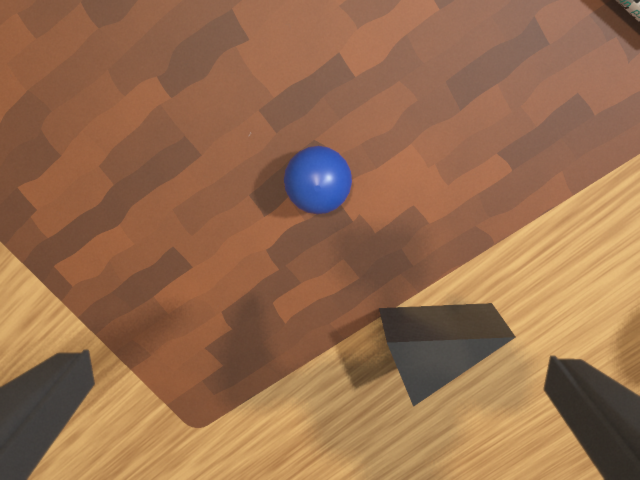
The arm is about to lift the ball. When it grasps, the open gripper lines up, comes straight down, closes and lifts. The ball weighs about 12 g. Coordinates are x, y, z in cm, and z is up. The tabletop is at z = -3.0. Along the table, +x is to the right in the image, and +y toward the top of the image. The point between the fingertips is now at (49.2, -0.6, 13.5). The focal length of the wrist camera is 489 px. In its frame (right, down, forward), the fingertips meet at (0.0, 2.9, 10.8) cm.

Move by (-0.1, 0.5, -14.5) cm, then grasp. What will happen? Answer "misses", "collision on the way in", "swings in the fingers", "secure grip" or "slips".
secure grip
